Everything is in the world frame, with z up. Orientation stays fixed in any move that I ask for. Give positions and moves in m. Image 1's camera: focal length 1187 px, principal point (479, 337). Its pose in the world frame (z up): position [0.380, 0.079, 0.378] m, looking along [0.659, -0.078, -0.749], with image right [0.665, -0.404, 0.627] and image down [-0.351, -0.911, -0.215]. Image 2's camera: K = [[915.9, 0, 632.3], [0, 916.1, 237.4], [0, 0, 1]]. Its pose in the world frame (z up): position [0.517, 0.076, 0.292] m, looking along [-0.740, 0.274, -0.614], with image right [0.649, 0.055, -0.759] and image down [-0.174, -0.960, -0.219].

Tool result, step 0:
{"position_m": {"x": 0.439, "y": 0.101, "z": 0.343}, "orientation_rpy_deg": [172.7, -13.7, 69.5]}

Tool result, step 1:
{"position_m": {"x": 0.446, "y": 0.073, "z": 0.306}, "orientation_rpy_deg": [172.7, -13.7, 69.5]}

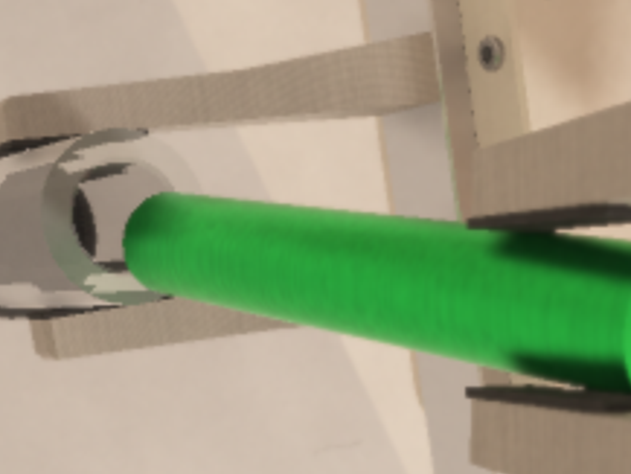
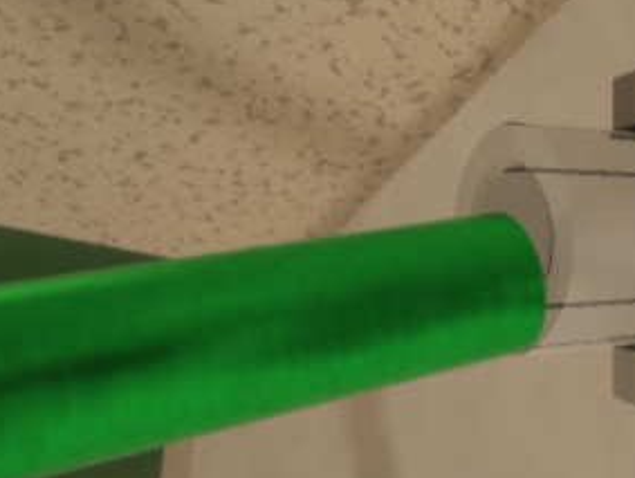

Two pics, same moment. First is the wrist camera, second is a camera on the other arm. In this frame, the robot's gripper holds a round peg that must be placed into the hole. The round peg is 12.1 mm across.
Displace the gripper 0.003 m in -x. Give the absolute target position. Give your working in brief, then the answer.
Now at {"x": 0.446, "y": 0.073, "z": 0.306}
Move by {"x": -0.003, "y": 0.000, "z": 0.000}
x: 0.446 - 0.003 = 0.443
y: 0.073 + 0.000 = 0.073
z: 0.306 + 0.000 = 0.306
So: {"x": 0.443, "y": 0.073, "z": 0.306}
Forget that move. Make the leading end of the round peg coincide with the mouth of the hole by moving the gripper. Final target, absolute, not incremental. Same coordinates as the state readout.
{"x": 0.443, "y": 0.078, "z": 0.305}
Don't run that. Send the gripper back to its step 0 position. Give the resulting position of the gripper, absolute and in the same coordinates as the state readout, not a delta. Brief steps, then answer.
Now at {"x": 0.446, "y": 0.073, "z": 0.306}
Move by {"x": -0.007, "y": 0.028, "z": 0.037}
x: 0.446 - 0.007 = 0.439
y: 0.073 + 0.028 = 0.101
z: 0.306 + 0.037 = 0.343
So: {"x": 0.439, "y": 0.101, "z": 0.343}
